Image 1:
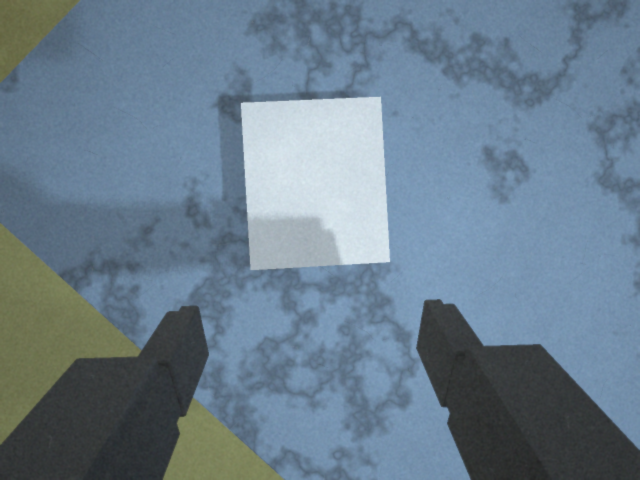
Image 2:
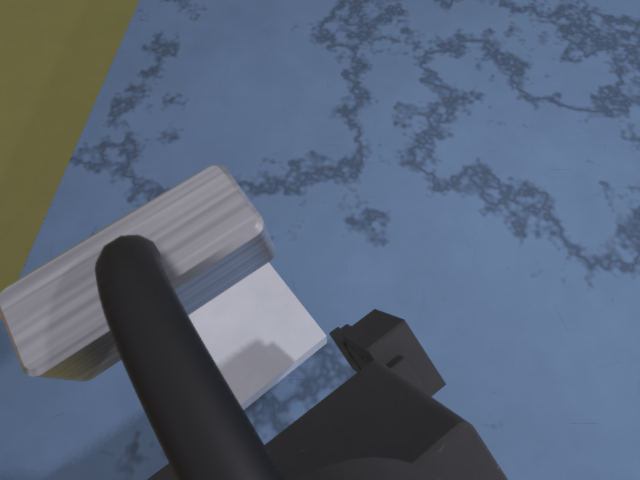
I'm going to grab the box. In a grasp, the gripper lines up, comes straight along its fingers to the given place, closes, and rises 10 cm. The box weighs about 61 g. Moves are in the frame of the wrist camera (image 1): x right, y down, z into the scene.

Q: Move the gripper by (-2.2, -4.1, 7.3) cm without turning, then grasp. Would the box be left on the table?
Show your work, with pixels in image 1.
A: Open fingertips: (213, 229) and (346, 227)
Their height above the table: 1.7 cm
Way in: a finger hits the box at (359, 259).
Answer: Yes.

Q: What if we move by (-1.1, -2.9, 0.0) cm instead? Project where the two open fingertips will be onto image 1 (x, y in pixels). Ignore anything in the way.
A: (175, 254) and (390, 250)

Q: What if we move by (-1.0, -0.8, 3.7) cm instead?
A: (213, 294) and (377, 290)

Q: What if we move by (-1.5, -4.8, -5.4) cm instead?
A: (31, 175) and (433, 169)

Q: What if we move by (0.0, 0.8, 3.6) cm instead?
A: (232, 326) and (396, 321)
